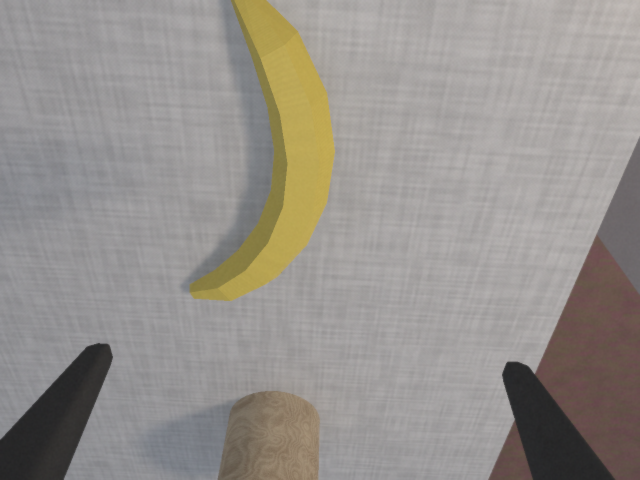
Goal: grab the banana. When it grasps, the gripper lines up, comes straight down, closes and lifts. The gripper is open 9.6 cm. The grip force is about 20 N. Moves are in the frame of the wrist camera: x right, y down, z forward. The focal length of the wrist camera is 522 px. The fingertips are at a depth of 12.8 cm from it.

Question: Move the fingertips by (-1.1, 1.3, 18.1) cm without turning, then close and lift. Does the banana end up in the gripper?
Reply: No.
